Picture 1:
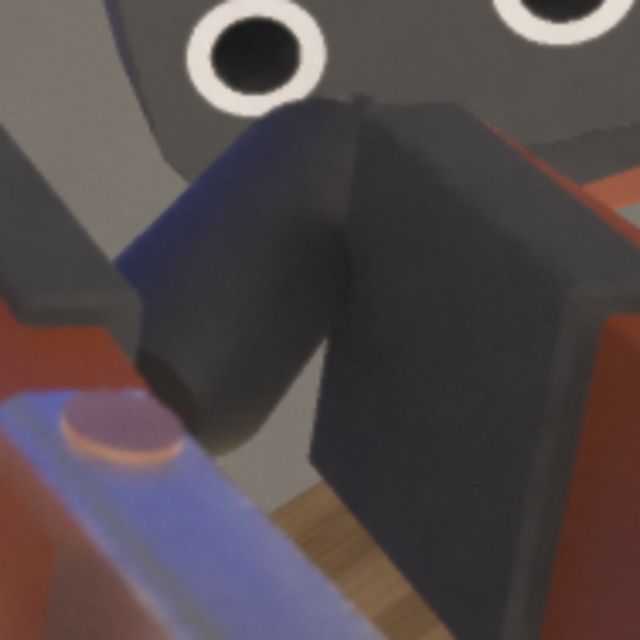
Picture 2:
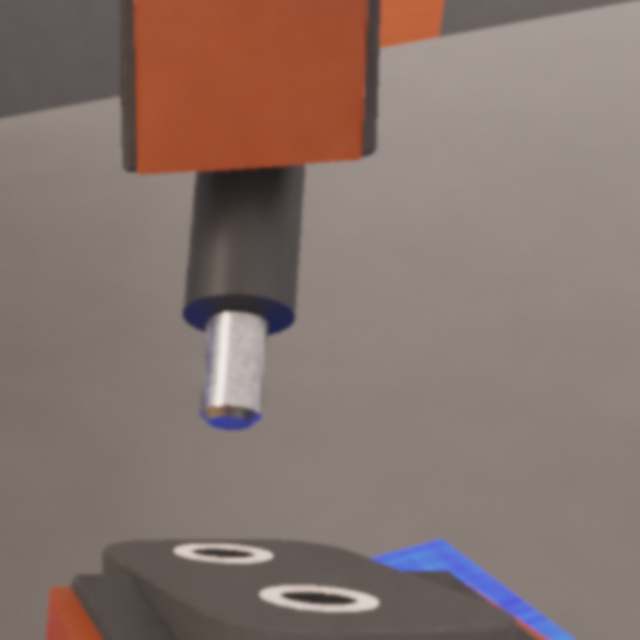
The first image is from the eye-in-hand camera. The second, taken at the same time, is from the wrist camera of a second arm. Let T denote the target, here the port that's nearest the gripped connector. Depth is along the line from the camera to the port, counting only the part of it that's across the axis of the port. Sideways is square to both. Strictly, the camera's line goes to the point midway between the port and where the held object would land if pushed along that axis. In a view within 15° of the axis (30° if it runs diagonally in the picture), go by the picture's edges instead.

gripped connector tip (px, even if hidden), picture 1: [364, 132]
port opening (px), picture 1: [255, 55]
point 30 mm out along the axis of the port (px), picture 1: [363, 242]
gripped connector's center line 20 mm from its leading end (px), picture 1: [287, 222]
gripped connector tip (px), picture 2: [229, 423]
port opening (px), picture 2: [222, 553]
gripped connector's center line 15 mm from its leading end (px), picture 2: [241, 279]
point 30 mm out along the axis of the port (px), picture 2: [231, 244]
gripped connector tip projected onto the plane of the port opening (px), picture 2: [225, 561]
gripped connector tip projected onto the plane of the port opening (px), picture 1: [317, 58]
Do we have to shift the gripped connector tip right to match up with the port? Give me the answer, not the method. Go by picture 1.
no
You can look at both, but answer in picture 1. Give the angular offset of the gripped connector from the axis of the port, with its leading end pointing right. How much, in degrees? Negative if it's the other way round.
18
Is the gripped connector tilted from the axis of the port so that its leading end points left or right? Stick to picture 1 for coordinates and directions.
right
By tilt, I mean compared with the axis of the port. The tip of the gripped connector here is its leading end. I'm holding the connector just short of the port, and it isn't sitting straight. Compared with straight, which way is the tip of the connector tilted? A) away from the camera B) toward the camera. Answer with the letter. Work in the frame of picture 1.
A
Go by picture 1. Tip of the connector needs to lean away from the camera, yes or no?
No
